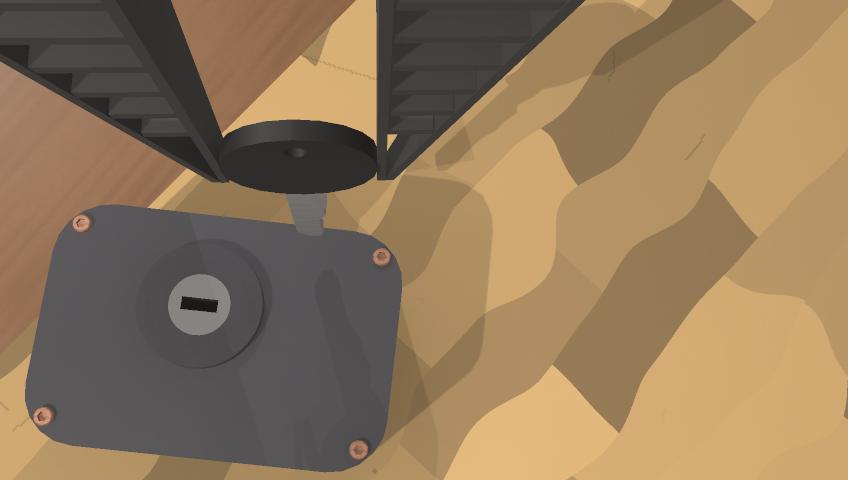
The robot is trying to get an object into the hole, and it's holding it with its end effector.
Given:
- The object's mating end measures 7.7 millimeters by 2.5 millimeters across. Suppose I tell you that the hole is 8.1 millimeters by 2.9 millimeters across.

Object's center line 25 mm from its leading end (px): (307, 194)
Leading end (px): (316, 230)
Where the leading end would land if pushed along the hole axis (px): (318, 235)
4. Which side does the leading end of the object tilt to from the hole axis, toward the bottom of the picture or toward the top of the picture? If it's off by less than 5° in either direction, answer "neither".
neither
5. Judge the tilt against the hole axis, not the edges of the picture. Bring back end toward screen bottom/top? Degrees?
Toward screen bottom, 2°
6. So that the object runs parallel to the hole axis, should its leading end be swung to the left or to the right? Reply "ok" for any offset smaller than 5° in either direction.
ok
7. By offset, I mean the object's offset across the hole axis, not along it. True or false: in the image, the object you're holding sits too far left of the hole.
False
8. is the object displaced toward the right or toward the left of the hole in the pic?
toward the right
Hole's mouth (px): (199, 304)
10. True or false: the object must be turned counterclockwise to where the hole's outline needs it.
False
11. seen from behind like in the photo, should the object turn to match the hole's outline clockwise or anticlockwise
clockwise
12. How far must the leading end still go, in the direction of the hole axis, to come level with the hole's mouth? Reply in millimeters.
Can't tell exactly when looking along the axis: probably 0 to 20 mm. A look from the side would help.
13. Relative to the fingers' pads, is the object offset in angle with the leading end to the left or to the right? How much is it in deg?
0°
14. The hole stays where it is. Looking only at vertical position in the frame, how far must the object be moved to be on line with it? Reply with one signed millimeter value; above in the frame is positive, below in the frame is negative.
-15.9 mm
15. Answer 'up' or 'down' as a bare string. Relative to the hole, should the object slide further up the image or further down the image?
down
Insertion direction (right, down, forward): [-0.05, 0.22, 0.97]
